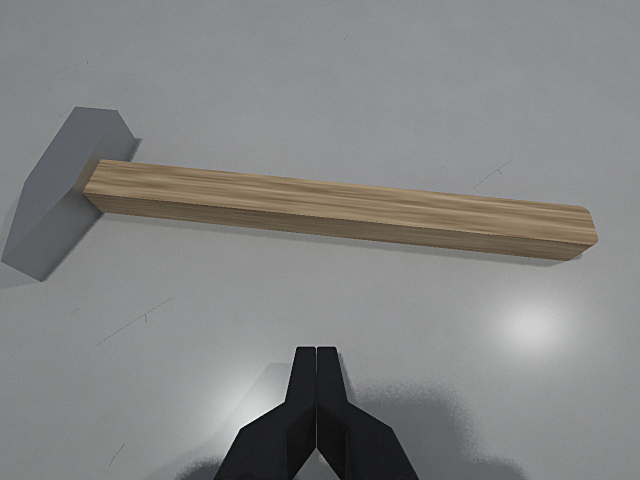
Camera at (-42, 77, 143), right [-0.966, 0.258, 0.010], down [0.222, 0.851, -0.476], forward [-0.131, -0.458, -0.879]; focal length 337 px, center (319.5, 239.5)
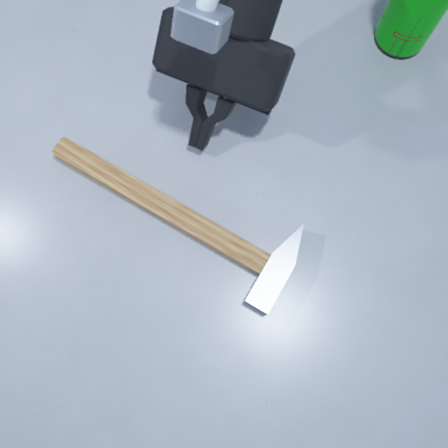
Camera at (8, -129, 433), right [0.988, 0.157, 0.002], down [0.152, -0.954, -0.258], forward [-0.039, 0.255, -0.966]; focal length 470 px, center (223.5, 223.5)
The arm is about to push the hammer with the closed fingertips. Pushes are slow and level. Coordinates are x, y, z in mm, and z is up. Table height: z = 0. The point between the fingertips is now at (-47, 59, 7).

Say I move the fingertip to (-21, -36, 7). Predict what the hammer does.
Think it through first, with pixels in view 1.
The push goes from (316, 368) to (217, 186).
In view 1, it goes mostly up.
The center of mass is at (115, 180). Projected to the push's height, it's at (119, 184).
The push's line passes right of the center of mass.
Pushing up, right of the center of mass, turns it counterclockwise.
Answer: It slides, and turns counterclockwise by about 20° (seen from above).

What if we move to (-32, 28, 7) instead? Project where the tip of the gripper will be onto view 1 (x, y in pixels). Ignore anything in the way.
(262, 302)

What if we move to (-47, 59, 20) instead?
(316, 363)

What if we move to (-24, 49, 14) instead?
(248, 355)

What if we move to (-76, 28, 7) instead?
(362, 276)
